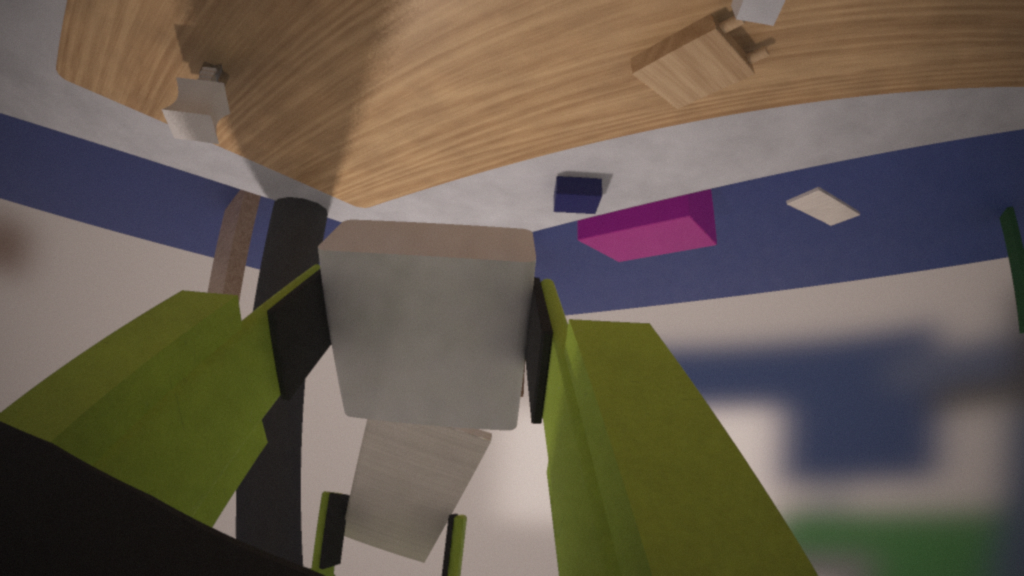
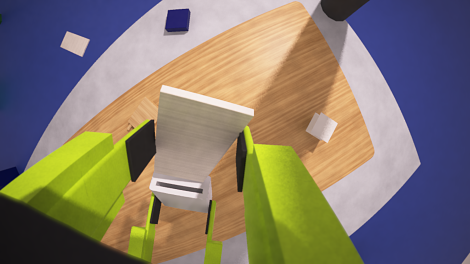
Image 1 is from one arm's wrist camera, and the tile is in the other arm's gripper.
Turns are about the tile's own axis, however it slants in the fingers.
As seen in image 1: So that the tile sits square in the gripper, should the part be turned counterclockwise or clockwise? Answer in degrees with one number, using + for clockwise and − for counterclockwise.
0
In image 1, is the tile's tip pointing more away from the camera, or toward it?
toward
